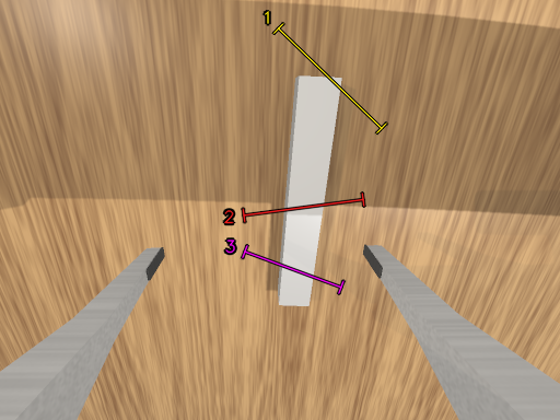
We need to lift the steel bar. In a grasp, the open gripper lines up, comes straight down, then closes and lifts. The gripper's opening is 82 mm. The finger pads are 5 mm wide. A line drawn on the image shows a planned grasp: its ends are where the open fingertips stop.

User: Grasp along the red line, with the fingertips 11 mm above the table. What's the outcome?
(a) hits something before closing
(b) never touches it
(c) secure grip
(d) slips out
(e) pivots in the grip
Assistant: c
